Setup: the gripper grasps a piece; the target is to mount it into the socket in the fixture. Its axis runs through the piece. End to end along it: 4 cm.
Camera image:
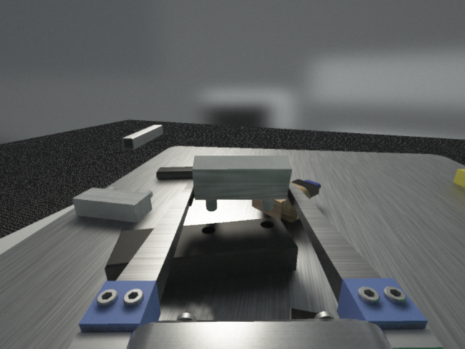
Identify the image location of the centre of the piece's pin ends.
(239, 208)

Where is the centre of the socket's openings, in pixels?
(238, 227)

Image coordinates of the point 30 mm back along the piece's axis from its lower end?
(241, 174)

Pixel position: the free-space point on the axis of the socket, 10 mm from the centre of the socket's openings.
(238, 214)

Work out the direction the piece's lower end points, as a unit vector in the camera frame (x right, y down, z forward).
[-0.02, 0.82, 0.58]

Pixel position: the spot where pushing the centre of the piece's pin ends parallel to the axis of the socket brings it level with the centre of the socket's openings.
(239, 215)

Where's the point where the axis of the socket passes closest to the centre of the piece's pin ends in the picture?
(238, 219)

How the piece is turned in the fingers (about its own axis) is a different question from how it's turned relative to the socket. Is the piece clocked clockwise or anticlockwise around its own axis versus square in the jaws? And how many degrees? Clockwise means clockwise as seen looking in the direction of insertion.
Anticlockwise, 2°

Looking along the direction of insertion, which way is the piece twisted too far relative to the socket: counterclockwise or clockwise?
clockwise

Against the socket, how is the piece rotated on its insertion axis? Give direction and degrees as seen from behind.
Clockwise 7°

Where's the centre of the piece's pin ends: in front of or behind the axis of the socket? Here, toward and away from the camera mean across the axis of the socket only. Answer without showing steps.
Behind

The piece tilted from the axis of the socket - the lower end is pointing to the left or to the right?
Left

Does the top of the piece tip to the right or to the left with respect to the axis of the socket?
Right

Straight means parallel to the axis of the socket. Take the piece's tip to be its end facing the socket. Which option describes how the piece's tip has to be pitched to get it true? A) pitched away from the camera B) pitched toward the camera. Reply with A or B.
B

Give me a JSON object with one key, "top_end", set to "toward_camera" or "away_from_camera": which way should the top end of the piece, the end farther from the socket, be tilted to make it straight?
{"top_end": "away_from_camera"}

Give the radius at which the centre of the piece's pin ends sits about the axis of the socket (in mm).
15.5 mm

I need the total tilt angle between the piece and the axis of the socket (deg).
15°
